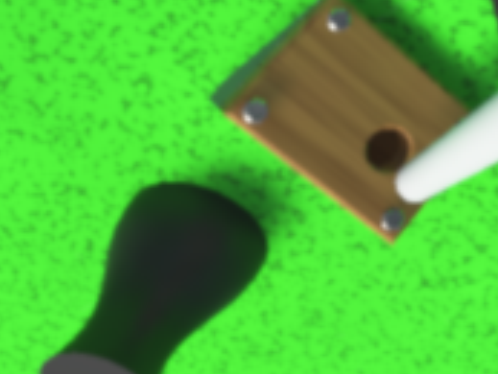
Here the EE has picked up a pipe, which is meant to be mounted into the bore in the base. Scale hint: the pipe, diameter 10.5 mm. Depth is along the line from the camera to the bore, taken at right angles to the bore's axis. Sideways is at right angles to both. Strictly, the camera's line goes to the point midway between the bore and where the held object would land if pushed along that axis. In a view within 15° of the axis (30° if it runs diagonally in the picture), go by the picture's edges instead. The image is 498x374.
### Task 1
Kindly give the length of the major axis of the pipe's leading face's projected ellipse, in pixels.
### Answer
40 px
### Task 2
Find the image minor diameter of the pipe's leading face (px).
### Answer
38 px
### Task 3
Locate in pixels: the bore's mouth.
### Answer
(389, 149)
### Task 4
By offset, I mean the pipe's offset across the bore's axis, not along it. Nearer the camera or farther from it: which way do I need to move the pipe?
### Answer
Nearer the camera.
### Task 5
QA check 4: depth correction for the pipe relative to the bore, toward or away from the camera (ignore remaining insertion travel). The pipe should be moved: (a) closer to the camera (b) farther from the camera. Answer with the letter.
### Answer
a
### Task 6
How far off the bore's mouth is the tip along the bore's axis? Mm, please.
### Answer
Hard to tell from this far: roughly 0 to 16 mm. A closer look would help.
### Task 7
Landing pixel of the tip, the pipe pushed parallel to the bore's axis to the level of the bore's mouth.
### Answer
(410, 178)
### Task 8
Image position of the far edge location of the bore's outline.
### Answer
(407, 159)
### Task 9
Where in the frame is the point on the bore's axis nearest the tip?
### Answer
(394, 152)
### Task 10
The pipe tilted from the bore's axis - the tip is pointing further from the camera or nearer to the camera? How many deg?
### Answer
Further, 14°
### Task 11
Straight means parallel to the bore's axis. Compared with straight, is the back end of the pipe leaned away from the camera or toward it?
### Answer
Toward the camera
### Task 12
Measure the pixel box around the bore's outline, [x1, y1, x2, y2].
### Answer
[366, 127, 410, 172]
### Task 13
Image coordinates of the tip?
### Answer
(416, 181)
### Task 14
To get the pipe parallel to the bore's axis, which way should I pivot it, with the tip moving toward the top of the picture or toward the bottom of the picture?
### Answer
Up
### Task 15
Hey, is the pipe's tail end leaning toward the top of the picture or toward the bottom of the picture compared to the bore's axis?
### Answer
Up
